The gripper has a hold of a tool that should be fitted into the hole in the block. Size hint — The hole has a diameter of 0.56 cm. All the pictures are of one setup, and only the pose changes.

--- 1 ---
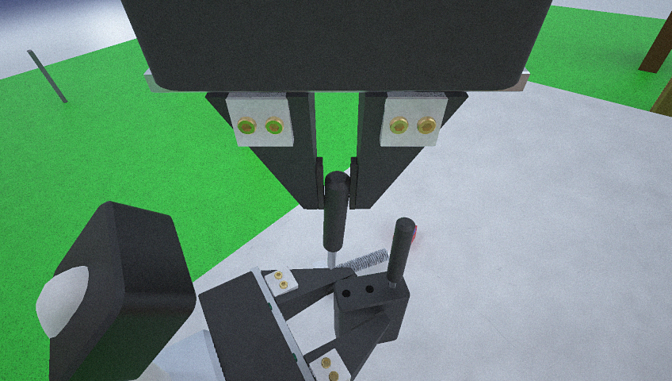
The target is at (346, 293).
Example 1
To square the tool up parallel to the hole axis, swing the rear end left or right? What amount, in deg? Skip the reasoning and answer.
Left, 3 degrees
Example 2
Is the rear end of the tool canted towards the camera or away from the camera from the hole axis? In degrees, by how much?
Towards, 8 degrees
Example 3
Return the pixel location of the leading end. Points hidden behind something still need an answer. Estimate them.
(330, 269)
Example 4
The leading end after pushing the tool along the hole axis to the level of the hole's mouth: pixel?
(331, 293)

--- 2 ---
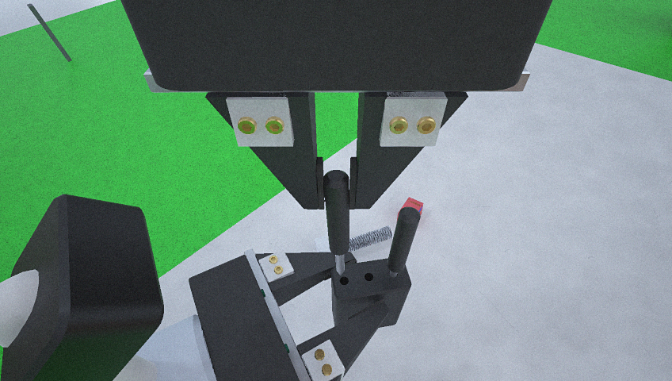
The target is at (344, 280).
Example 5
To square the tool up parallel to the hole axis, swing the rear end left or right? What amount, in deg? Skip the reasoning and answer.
Right, 2 degrees
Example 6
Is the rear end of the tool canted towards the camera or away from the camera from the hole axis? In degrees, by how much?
Away, 1 degree
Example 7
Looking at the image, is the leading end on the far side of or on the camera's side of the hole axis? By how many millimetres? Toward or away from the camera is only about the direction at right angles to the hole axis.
Camera's side, 2 mm
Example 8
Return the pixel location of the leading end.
(340, 275)
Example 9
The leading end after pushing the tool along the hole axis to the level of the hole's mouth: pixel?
(340, 284)

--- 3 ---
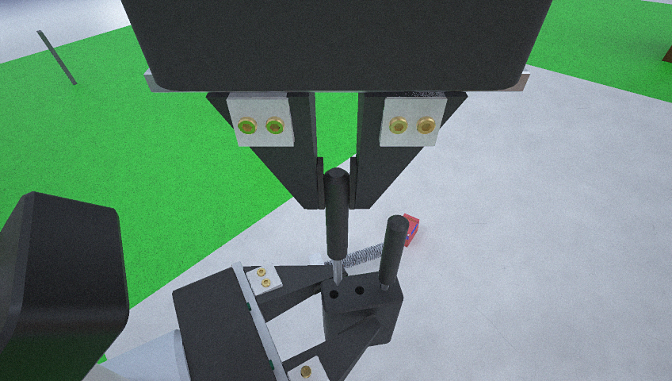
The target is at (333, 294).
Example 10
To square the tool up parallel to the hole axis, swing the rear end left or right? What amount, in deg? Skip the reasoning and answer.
0 degrees
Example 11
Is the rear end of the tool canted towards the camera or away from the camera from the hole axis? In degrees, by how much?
Away, 3 degrees
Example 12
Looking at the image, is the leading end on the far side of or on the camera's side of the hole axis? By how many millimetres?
0 mm
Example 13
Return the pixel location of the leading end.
(337, 285)
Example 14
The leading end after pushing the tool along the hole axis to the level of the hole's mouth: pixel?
(337, 294)

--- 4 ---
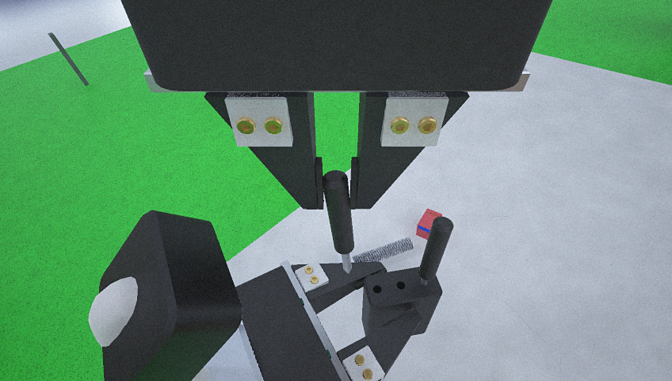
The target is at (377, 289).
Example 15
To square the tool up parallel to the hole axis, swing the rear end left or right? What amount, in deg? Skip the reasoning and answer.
Right, 3 degrees
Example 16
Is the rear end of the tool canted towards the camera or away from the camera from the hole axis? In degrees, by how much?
Towards, 3 degrees
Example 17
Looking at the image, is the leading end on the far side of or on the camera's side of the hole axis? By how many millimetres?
Camera's side, 4 mm
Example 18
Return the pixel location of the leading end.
(348, 273)
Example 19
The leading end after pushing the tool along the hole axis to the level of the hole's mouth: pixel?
(348, 292)

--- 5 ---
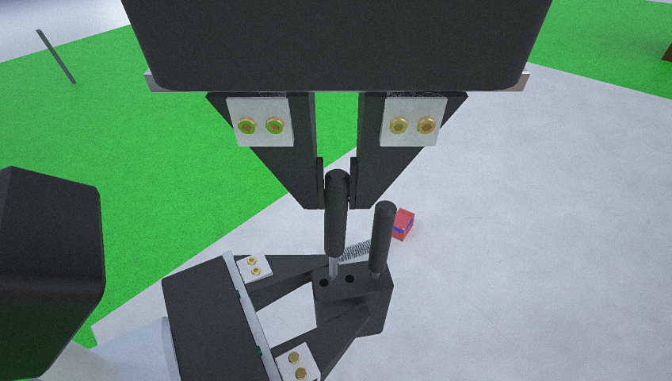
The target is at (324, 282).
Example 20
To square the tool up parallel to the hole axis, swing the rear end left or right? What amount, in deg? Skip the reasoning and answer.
Left, 2 degrees
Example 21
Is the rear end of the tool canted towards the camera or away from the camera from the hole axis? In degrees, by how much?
0 degrees
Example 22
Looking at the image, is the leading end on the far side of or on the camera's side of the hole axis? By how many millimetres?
Camera's side, 2 mm
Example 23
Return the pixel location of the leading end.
(333, 279)
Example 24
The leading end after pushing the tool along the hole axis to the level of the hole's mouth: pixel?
(333, 285)

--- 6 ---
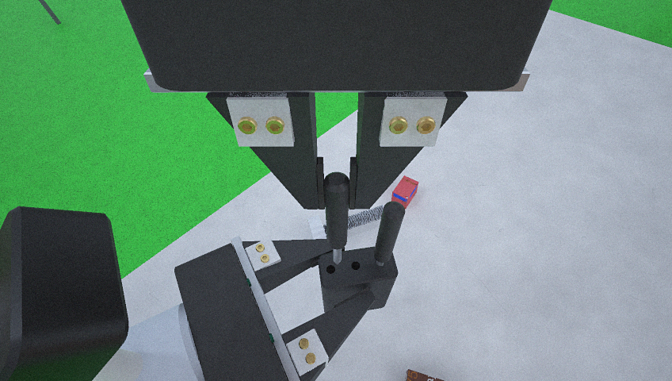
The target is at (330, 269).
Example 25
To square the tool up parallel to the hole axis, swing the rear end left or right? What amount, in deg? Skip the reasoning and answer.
0 degrees
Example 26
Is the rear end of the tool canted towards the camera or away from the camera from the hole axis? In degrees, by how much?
0 degrees
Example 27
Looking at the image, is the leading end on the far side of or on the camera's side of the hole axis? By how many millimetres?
0 mm
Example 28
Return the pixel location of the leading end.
(337, 264)
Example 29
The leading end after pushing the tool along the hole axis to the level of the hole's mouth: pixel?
(337, 269)

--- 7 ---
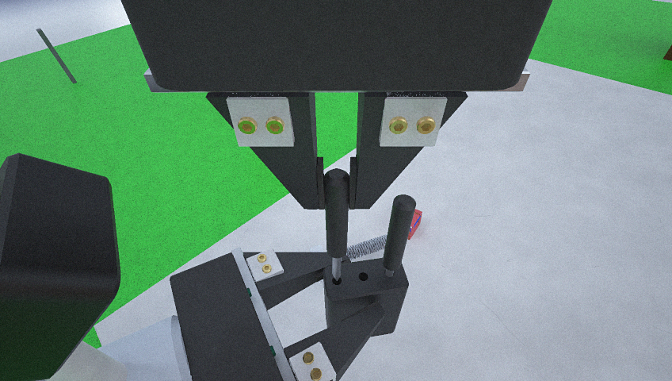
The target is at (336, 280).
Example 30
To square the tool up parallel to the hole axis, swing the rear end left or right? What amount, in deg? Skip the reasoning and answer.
0 degrees
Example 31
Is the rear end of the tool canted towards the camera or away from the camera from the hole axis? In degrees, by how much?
0 degrees
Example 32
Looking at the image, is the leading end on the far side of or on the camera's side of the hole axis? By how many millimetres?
0 mm
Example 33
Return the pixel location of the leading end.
(336, 280)
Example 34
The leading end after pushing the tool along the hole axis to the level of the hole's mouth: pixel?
(336, 280)
